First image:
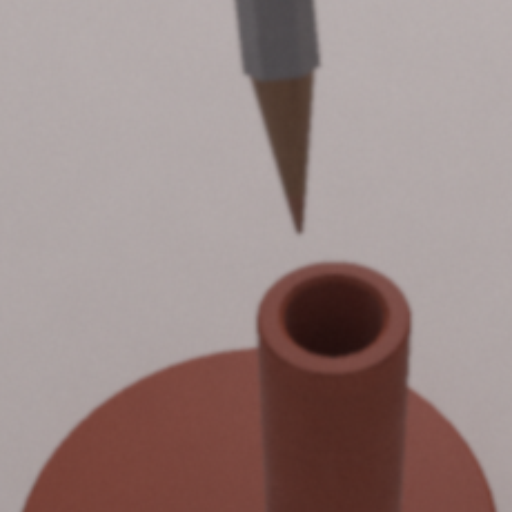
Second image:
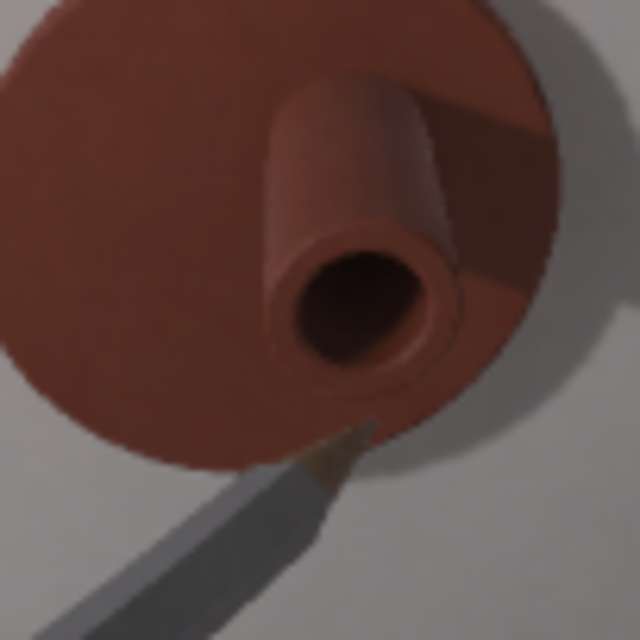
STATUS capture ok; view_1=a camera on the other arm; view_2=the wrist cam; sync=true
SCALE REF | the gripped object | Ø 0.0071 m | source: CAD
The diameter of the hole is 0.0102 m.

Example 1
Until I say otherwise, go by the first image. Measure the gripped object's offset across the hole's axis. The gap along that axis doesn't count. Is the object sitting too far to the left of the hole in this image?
Yes

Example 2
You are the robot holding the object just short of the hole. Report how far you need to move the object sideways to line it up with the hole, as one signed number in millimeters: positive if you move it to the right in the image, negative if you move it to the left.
+3.3 mm

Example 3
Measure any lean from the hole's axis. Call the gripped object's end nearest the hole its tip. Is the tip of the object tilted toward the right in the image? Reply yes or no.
yes

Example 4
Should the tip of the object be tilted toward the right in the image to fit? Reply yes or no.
no

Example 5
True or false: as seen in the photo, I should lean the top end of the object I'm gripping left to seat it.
False

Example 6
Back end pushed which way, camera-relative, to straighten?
Toward the camera.

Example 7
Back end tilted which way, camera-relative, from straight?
Away from the camera.

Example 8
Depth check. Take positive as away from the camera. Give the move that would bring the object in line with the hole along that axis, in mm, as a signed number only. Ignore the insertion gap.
+1.6

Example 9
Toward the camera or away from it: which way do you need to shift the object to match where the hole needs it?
Away
